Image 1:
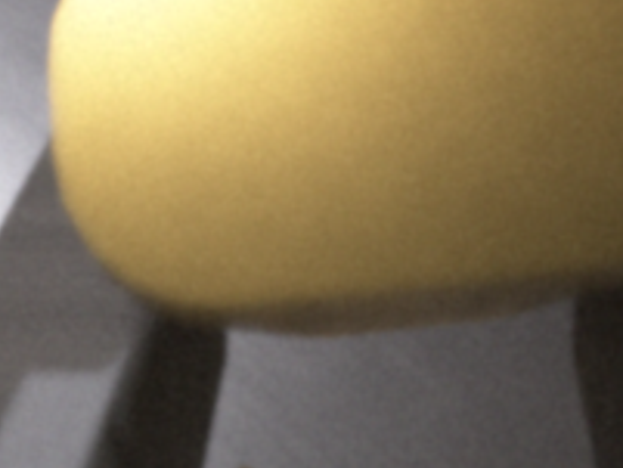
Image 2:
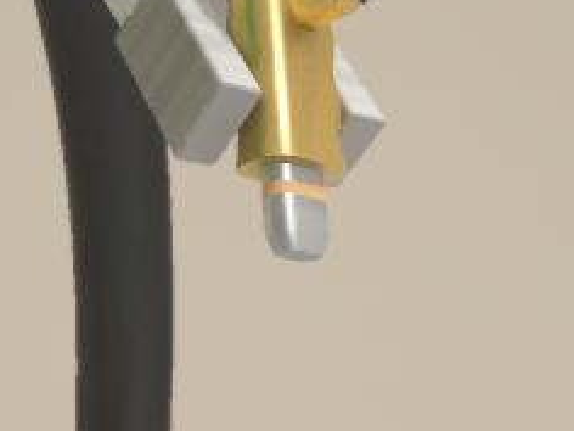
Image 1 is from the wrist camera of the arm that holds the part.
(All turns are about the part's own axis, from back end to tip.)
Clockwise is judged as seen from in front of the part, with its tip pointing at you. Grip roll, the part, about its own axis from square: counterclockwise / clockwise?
clockwise

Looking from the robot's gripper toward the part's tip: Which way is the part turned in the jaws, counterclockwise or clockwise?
counterclockwise

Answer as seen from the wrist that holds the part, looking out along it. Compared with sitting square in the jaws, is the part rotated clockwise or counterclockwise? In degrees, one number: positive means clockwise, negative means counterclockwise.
-6

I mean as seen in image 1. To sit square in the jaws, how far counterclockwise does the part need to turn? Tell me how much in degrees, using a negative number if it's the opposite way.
-6
